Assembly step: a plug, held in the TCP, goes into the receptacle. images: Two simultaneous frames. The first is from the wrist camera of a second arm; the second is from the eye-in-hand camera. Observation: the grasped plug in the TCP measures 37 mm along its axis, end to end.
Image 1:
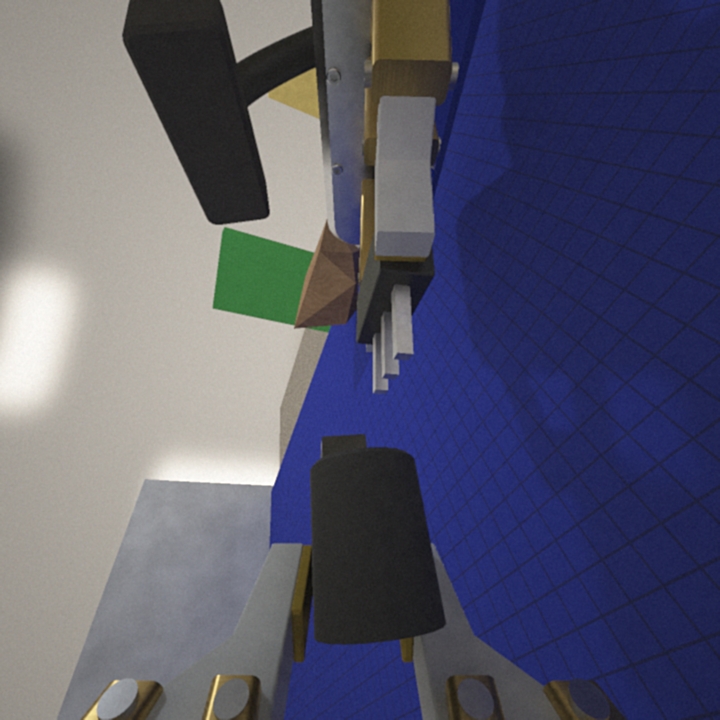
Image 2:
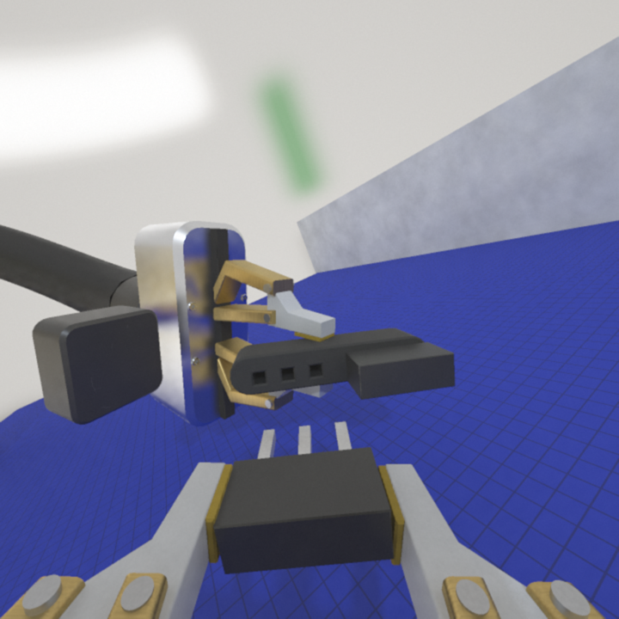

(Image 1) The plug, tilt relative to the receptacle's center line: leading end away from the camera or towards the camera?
away
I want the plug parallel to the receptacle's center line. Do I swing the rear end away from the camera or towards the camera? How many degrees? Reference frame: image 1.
away, 6.1 degrees
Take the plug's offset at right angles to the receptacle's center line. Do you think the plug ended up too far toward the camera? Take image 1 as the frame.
No
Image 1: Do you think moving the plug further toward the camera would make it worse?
No
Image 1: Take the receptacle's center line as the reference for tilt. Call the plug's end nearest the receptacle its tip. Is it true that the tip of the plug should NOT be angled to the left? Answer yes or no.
yes
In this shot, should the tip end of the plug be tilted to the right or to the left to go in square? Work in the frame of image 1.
It should be tilted to the right.
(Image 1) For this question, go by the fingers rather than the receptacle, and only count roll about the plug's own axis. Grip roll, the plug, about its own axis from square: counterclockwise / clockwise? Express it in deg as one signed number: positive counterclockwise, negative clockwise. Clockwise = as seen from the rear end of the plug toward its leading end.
7.5
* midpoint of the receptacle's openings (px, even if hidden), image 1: (360, 482)
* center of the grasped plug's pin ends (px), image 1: (390, 376)
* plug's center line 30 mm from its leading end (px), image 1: (388, 281)
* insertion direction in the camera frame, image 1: [0.10, 0.84, -0.53]
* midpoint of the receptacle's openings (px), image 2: (288, 374)
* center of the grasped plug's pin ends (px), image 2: (305, 430)
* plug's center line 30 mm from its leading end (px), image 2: (304, 513)
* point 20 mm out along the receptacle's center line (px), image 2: (291, 394)
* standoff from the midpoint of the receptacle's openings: 25.7 mm
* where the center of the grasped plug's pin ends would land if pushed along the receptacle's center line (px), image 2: (298, 398)
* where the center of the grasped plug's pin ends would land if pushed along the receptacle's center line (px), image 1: (408, 481)
